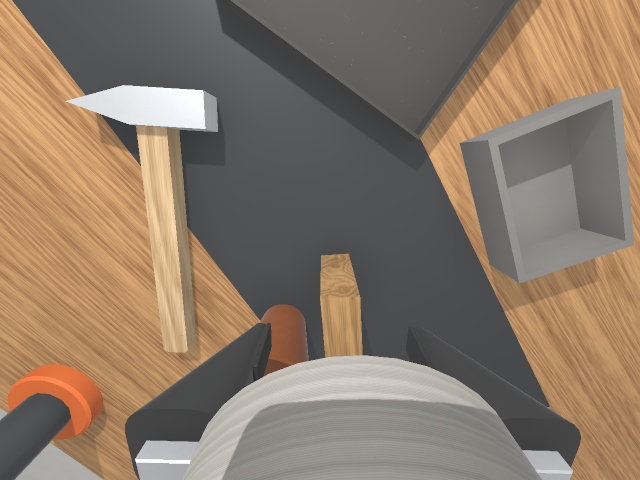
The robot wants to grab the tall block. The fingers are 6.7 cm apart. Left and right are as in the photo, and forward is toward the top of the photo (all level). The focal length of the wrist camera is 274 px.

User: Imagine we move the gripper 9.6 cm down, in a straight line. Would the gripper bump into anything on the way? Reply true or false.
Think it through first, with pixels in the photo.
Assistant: Path of the gripper's tip: (339, 336) to (332, 263)
Height above the table: 13.5 cm to 3.9 cm
Nothing is in the way.
Answer: false

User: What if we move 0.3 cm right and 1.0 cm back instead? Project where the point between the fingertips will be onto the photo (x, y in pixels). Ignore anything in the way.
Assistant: (344, 352)

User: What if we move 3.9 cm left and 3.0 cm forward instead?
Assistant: (256, 280)

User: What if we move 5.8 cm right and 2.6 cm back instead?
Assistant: (449, 380)

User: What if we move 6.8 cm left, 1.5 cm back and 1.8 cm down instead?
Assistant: (218, 337)
